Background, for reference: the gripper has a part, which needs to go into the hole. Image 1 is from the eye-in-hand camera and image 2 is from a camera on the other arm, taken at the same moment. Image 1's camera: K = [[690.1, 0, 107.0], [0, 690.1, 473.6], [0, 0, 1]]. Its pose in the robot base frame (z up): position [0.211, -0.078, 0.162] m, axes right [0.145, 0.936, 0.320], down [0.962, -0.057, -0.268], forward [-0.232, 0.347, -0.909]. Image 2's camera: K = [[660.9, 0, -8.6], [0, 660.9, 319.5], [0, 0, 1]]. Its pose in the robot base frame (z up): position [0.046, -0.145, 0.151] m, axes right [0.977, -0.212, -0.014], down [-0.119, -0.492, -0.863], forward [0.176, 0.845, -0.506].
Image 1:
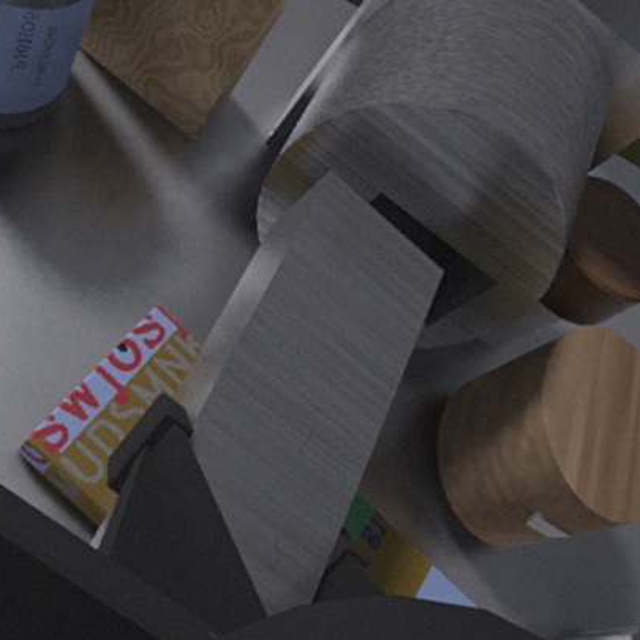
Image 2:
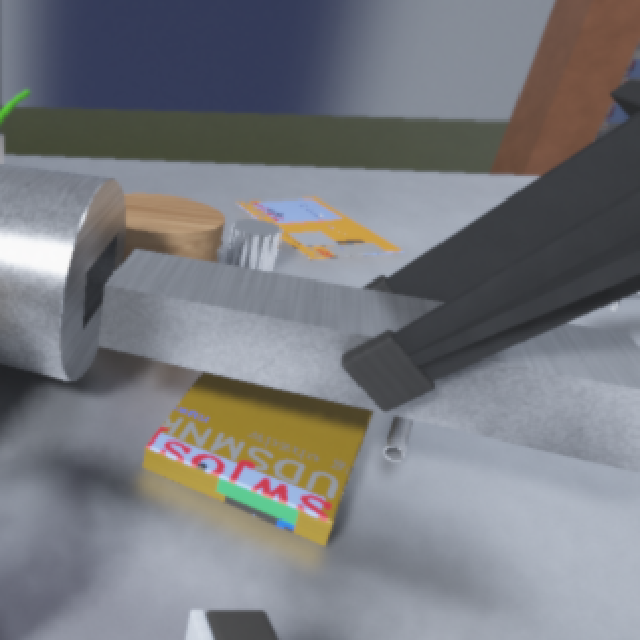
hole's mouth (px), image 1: (406, 264)
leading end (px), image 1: (354, 246)
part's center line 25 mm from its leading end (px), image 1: (319, 319)
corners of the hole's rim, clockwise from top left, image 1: (323, 246), (381, 191), (498, 283), (428, 326)
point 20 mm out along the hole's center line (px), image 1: (383, 318)
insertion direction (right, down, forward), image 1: [0.46, -0.79, 0.40]
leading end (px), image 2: (117, 295)
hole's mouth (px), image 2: (100, 280)
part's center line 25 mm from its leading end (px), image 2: (192, 310)
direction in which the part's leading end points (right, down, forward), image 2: [-0.90, -0.21, 0.38]
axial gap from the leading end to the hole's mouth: 11 mm
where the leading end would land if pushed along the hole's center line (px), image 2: (87, 289)
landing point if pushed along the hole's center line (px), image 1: (368, 218)
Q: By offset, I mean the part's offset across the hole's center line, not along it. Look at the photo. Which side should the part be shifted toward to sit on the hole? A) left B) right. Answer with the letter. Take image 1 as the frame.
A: B
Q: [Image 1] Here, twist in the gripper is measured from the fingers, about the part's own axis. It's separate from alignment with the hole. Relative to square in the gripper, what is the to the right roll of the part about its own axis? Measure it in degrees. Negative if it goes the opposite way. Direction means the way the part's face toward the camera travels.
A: 0
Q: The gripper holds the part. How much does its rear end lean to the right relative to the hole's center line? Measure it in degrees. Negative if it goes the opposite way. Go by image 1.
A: 0
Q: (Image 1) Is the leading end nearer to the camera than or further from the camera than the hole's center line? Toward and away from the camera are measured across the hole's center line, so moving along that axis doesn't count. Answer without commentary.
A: nearer
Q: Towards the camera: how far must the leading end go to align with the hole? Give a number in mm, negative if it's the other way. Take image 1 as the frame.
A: -9
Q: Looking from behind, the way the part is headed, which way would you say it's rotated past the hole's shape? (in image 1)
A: Clockwise.
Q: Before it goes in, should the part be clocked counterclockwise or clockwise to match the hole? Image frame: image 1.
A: counterclockwise
